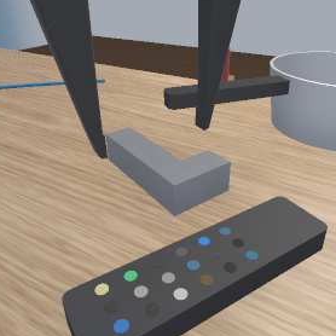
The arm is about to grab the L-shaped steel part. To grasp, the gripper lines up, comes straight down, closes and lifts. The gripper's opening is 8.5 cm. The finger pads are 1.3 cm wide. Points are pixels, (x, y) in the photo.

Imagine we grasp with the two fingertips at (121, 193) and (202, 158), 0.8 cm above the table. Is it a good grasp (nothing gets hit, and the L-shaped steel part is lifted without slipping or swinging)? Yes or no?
Yes
